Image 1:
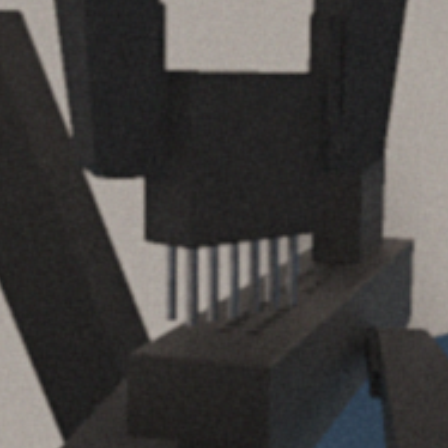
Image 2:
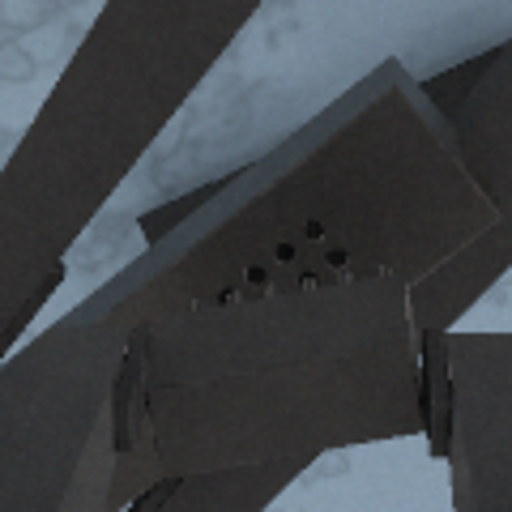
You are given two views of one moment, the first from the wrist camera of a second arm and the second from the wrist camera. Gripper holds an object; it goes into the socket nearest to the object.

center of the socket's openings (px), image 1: [259, 317]
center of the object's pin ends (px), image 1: [233, 312]
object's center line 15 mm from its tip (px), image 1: [234, 190]
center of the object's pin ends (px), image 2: [294, 305]
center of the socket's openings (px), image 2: [253, 301]
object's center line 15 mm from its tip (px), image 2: [289, 355]
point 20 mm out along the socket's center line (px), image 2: [243, 369]
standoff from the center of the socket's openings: 1.0 mm
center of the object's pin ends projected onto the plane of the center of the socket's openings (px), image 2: [294, 302]
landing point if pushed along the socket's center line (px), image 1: [233, 320]
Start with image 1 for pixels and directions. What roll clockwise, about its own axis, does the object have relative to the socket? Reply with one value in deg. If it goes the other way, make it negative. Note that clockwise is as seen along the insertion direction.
28
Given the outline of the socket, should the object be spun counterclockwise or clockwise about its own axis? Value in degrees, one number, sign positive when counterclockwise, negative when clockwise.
28
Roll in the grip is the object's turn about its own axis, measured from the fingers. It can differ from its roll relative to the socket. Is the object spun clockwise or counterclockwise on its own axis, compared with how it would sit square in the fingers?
counterclockwise
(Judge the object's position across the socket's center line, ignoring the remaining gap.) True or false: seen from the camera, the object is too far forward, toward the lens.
True
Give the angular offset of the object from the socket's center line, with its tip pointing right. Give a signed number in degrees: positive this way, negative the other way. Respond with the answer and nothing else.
0
